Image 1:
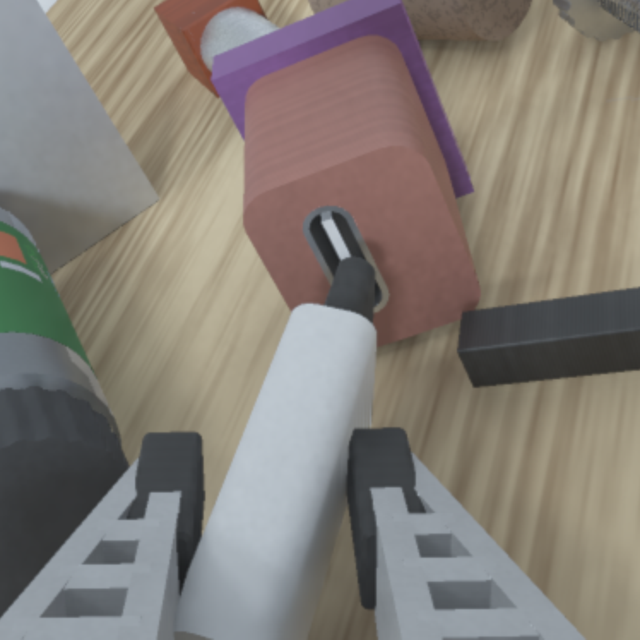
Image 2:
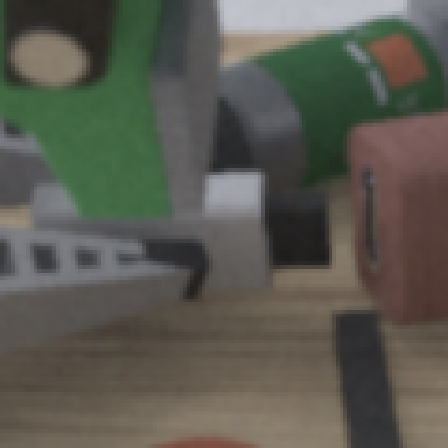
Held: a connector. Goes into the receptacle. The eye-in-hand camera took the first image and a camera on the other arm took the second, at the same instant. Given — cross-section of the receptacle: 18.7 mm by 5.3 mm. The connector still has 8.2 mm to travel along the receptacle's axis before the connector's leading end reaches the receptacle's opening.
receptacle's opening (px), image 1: (346, 262)
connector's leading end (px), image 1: (356, 303)
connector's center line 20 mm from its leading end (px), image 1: (314, 424)
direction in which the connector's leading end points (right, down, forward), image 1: [0.31, -0.68, 0.67]
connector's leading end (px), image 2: (329, 230)
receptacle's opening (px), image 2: (370, 218)
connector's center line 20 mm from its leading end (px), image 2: (218, 234)
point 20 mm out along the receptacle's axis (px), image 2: (265, 237)
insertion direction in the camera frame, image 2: [0.93, -0.15, 0.33]
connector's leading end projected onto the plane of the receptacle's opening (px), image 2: (371, 223)
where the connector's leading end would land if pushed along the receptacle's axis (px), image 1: (351, 265)
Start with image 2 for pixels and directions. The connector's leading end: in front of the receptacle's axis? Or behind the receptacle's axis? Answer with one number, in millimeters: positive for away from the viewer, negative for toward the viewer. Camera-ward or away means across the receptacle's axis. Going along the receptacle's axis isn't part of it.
-0.1
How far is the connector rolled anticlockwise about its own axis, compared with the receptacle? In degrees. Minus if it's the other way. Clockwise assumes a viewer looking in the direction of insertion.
-23
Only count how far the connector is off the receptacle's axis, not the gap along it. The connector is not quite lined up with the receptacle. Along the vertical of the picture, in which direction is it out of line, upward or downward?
Downward
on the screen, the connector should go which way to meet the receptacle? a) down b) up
b
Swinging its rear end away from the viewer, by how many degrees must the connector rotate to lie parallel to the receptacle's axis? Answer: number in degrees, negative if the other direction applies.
-19
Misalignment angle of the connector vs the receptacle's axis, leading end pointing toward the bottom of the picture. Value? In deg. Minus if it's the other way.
8
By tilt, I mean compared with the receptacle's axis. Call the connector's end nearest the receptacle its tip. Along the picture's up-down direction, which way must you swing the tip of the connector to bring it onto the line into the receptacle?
Upward
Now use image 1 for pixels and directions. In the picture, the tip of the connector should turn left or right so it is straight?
left
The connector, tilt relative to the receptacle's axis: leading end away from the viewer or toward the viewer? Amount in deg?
7° toward
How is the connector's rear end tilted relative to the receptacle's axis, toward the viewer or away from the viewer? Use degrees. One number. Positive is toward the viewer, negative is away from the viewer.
-7
